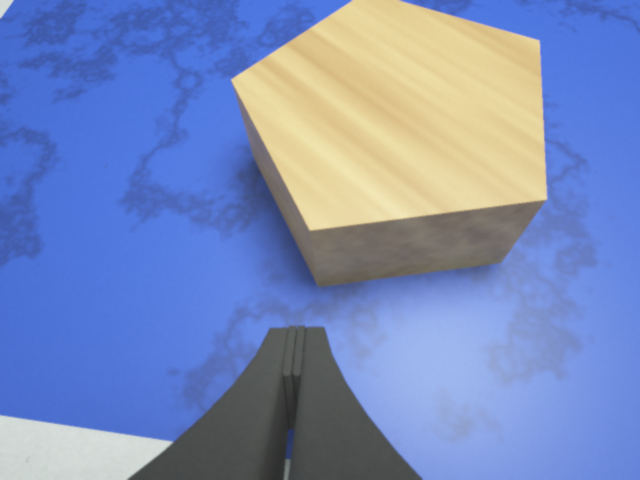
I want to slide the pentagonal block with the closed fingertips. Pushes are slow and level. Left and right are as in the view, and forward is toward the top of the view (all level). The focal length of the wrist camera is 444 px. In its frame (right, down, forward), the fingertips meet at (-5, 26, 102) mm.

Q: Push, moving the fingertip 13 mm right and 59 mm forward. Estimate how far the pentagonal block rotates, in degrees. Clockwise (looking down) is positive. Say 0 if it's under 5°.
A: 21
